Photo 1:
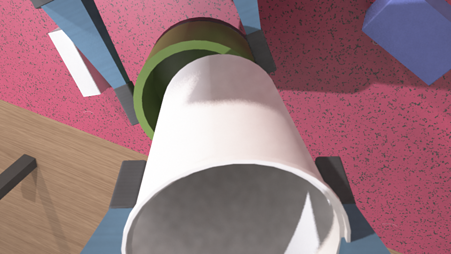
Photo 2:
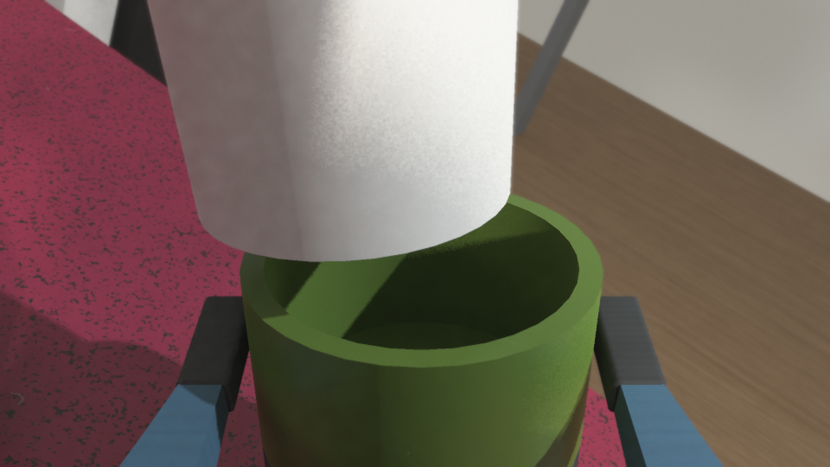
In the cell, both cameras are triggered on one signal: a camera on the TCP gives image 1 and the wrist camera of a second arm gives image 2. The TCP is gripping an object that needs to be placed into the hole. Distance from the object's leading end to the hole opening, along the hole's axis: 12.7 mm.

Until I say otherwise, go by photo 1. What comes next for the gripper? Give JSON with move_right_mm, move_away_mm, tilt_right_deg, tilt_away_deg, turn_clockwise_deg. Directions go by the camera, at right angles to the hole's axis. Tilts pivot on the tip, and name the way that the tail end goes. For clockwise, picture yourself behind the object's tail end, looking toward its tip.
{"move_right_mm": -10.9, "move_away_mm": 4.4, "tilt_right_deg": -4, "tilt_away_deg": -1, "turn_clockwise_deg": 0}
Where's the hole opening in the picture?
(199, 104)
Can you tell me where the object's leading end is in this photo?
(221, 109)
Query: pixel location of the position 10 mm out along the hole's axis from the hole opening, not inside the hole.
(198, 113)
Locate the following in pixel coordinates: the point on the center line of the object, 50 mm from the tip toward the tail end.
(228, 173)
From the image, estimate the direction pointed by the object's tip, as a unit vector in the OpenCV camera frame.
[-0.07, -0.49, 0.87]
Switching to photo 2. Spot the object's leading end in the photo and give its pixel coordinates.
(356, 189)
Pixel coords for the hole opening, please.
(421, 255)
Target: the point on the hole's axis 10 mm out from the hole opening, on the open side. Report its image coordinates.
(421, 206)
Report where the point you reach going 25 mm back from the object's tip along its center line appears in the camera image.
(342, 48)
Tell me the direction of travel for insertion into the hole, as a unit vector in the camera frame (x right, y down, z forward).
[0.00, 0.88, 0.47]
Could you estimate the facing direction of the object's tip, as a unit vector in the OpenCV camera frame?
[0.05, 0.90, 0.43]
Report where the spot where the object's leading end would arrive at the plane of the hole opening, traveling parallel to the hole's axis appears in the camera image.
(358, 251)
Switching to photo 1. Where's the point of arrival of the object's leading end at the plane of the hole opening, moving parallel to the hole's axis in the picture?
(221, 98)
